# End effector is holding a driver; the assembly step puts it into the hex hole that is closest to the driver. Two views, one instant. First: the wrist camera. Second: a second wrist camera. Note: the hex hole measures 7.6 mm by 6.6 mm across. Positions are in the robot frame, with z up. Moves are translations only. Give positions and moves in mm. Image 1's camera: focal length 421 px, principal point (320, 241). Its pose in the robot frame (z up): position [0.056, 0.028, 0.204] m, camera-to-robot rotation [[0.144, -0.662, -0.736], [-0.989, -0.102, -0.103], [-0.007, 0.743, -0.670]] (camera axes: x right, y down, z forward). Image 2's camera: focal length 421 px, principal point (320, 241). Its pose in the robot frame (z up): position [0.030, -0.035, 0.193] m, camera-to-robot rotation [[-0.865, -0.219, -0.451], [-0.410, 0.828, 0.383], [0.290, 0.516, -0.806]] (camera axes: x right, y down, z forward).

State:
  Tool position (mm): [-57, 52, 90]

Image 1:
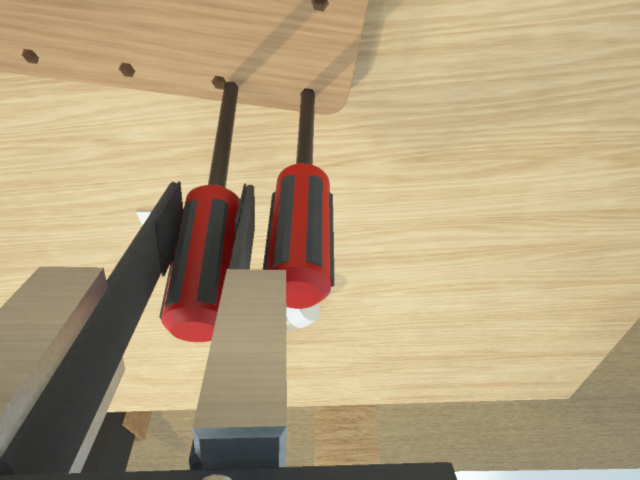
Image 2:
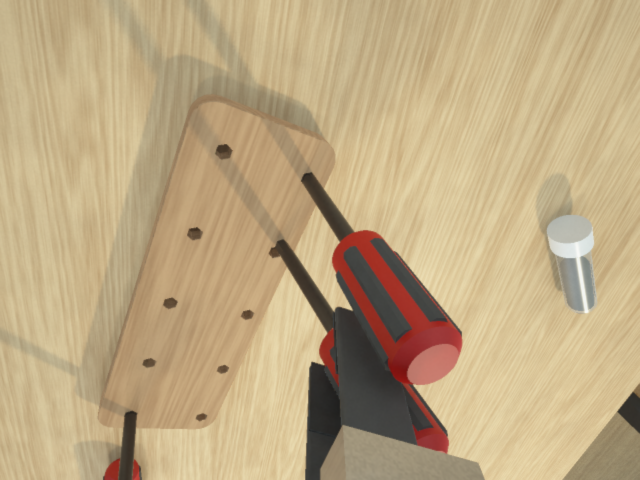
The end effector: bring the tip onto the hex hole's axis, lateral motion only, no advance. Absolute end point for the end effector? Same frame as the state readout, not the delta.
[-57, 58, 90]
